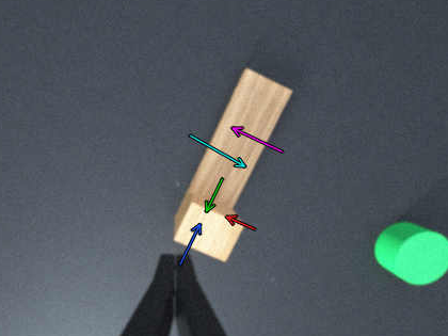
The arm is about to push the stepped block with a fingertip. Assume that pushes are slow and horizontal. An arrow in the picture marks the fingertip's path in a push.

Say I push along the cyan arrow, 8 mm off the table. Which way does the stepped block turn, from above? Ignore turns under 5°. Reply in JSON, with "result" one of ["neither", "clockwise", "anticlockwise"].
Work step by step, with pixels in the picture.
The push goes from [190, 135] to [244, 166].
In the picture, it goes mostly right.
The center of mass is at [218, 188].
The push's line passes above the center of mass.
Pushing right, above the center of mass, turns it clockwise.
Answer: {"result": "clockwise"}
